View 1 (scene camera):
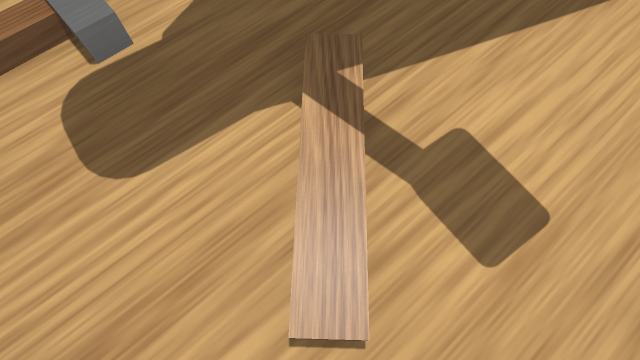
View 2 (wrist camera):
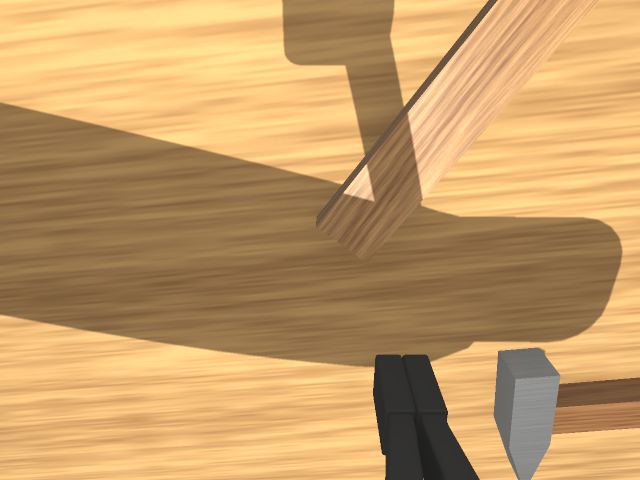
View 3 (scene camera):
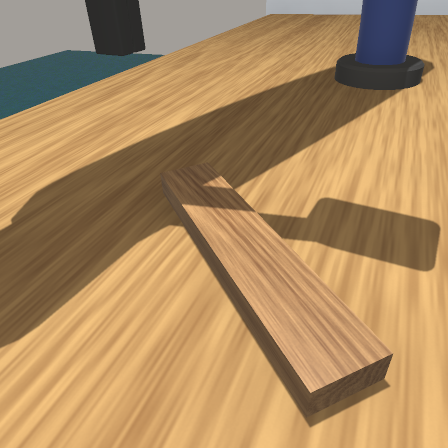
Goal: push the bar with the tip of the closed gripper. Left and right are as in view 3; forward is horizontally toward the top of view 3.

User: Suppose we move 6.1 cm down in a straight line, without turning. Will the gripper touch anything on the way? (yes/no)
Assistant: no
